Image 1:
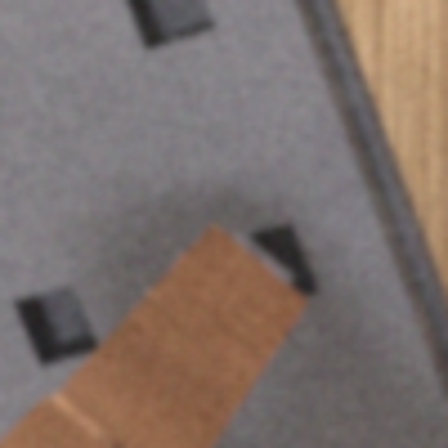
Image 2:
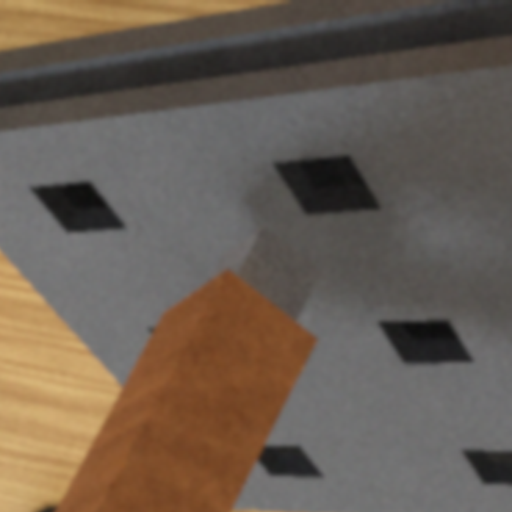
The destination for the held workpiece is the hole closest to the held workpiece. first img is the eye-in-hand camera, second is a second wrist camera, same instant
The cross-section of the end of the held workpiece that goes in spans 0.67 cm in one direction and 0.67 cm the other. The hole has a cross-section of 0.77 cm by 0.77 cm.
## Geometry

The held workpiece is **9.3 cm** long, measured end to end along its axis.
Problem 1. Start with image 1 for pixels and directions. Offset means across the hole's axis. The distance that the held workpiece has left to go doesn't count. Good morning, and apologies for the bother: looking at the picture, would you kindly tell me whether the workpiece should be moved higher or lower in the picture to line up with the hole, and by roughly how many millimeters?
Lower, by 2 mm
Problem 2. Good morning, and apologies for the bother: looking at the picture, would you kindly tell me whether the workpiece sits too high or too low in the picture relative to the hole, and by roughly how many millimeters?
Too high, by 2 mm
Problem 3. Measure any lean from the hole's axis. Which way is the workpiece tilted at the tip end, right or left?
Left
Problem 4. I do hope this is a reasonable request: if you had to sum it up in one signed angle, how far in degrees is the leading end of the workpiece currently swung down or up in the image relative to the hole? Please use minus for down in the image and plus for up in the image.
-6°
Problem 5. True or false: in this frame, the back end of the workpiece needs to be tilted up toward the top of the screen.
False
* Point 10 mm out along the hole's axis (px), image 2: [293, 279]
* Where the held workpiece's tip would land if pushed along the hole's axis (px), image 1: [274, 245]
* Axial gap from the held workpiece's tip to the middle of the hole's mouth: 9 mm
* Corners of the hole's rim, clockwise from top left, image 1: [222, 241], [291, 221], [320, 293], [250, 311]
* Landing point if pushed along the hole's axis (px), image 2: [301, 179]
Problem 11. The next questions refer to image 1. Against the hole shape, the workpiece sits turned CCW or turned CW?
CCW
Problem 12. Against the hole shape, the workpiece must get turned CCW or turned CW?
CW
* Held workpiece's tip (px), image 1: [245, 278]
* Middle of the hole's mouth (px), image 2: [327, 186]
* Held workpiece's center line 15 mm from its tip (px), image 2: [203, 393]
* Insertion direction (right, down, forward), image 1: [0.41, -0.38, 0.83]
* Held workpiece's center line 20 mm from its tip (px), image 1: [192, 345]
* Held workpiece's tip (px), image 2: [272, 261]
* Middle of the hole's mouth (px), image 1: [270, 267]
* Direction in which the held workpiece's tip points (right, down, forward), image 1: [0.31, -0.30, 0.90]
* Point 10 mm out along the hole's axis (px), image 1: [237, 305]
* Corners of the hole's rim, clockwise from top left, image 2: [271, 162], [349, 154], [382, 209], [306, 215]
